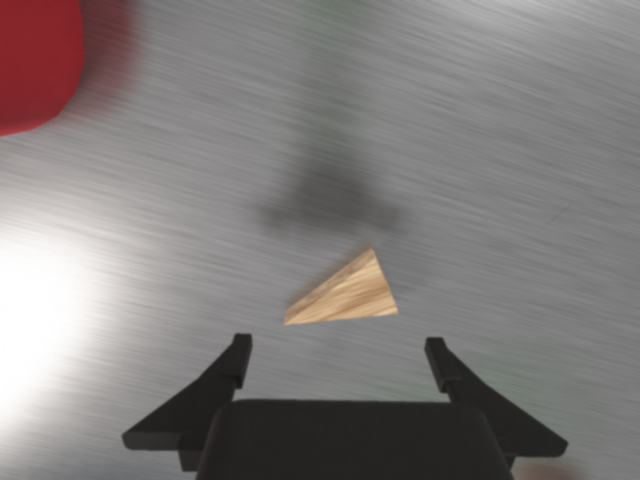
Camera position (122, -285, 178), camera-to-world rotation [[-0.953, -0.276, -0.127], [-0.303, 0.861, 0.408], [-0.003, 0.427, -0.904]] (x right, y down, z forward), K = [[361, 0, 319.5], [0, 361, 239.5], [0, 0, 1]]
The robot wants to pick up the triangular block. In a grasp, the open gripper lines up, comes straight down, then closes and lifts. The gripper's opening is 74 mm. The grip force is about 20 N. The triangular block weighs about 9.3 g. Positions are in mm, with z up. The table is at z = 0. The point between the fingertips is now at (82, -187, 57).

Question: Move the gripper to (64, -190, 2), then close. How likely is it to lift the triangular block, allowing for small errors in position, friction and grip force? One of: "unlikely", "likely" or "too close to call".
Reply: too close to call
